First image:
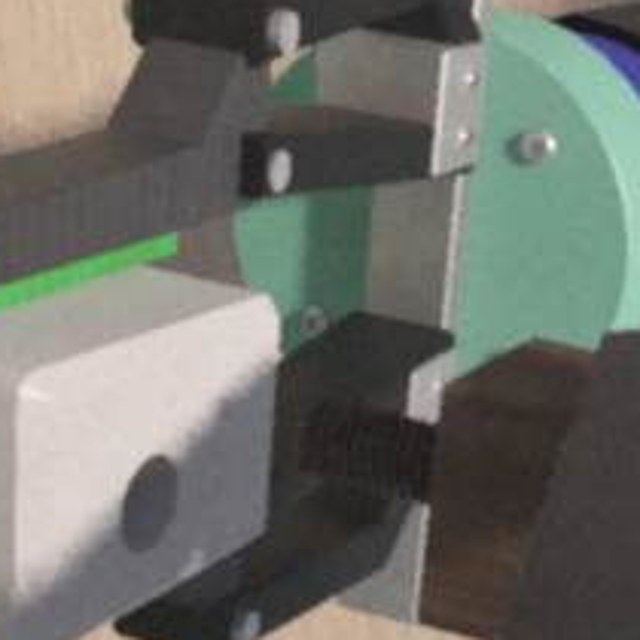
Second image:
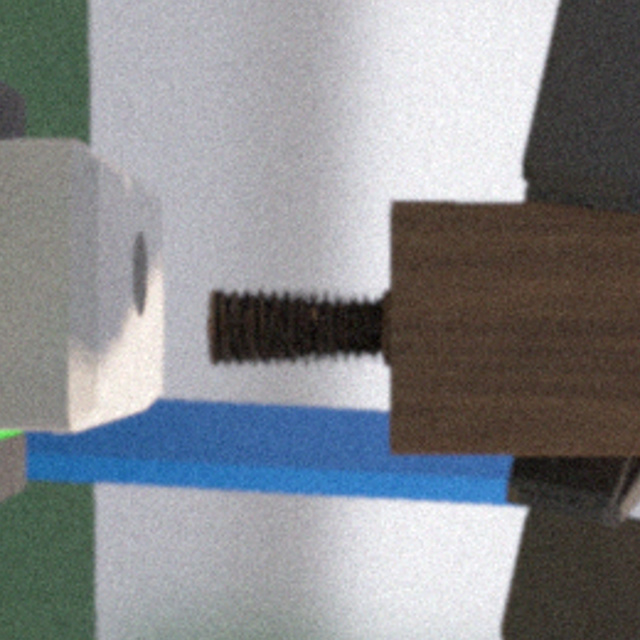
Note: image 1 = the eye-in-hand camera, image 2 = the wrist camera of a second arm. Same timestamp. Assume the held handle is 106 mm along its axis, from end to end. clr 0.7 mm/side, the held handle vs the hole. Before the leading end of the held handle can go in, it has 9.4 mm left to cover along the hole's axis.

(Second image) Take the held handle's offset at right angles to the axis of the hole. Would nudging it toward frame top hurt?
No
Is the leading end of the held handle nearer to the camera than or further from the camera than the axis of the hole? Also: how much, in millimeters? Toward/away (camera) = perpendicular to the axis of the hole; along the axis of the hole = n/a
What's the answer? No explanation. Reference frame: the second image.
Nearer, 13 mm
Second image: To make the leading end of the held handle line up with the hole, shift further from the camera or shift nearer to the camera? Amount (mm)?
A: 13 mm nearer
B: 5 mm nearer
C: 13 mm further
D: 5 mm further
C
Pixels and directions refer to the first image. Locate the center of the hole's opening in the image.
(150, 504)
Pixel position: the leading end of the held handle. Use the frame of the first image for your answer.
(313, 434)
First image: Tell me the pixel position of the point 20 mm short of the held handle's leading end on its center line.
(507, 483)
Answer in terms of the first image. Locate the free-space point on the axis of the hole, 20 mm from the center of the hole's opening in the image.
(347, 557)
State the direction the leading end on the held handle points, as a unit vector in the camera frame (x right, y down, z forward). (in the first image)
[-0.94, -0.24, 0.25]
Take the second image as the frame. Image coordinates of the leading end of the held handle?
(211, 327)
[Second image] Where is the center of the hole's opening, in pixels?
(140, 274)
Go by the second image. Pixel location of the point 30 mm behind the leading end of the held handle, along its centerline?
(522, 328)
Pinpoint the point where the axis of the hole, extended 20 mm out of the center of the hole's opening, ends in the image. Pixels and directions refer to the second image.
(325, 274)
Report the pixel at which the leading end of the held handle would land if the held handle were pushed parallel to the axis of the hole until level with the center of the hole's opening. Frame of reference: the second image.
(117, 327)
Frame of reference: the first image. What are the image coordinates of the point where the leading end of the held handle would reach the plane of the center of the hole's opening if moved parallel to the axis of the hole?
(227, 412)
